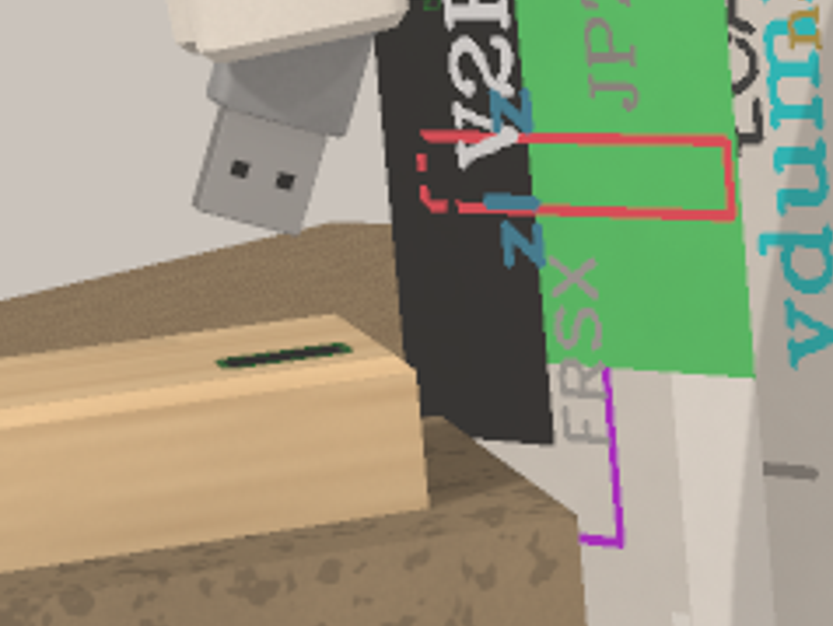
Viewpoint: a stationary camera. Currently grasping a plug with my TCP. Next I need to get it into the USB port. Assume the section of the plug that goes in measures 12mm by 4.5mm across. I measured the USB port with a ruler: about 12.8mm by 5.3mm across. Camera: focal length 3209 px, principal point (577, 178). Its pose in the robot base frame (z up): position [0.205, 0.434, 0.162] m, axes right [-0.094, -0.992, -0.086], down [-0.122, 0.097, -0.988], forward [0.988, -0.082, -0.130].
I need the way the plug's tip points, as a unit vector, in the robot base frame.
[-0.04, 0.37, -0.93]
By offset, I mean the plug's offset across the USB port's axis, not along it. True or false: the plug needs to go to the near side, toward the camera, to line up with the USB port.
True
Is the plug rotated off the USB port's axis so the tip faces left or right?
left
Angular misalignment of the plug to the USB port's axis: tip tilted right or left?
left
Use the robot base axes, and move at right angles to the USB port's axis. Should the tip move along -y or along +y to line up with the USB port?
-y
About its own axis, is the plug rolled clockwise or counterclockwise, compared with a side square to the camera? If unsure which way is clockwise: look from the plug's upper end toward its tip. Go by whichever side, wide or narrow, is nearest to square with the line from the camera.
counterclockwise
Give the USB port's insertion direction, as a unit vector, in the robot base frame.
[0.00, 0.00, -1.00]
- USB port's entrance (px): (284, 356)
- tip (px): (244, 221)
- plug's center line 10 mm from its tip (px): (269, 135)
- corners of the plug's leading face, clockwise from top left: (190, 205), (291, 231), (299, 237), (196, 210)
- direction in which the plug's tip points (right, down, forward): [-0.28, 0.96, 0.05]
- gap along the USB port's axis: 13.8 mm
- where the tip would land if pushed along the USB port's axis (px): (257, 342)
